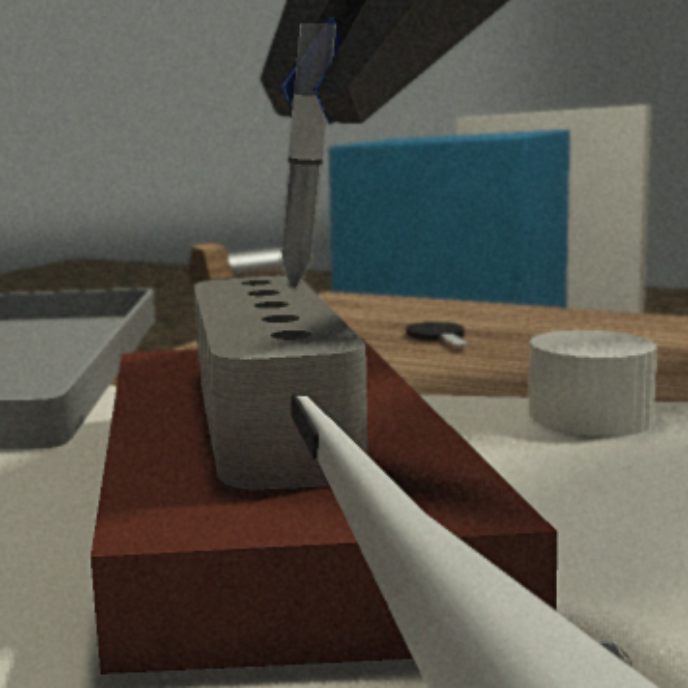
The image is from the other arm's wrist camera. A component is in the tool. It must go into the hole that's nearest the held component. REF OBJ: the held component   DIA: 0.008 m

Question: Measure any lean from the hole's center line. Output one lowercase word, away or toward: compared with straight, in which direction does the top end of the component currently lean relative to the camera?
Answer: toward

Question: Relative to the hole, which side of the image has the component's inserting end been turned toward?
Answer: Left

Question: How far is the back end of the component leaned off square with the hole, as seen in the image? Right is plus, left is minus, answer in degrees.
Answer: 7°

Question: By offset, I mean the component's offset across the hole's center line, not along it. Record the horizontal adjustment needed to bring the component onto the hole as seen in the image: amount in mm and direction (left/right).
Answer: 0.8 mm left

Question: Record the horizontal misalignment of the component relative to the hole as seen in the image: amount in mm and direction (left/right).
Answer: 0.8 mm right
